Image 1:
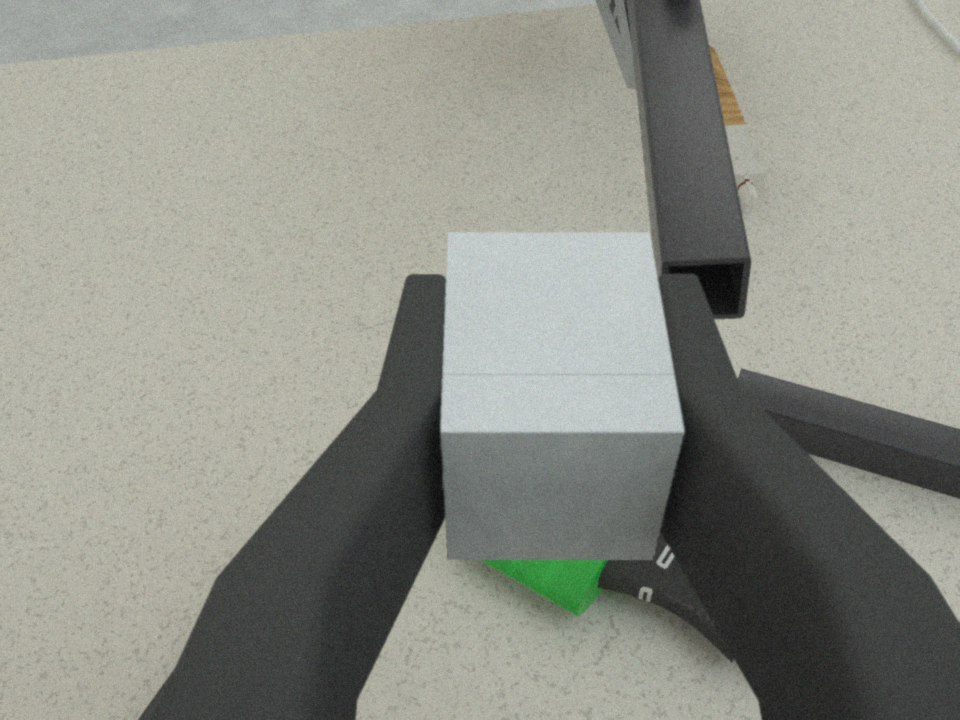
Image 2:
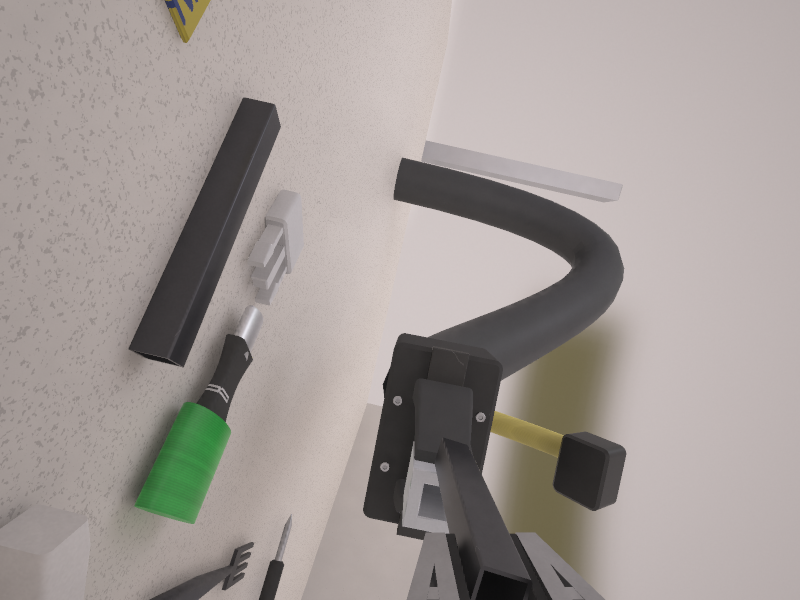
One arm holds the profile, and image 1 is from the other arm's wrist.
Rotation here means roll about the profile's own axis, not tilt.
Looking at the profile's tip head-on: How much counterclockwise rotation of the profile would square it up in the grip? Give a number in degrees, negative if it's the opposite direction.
-17
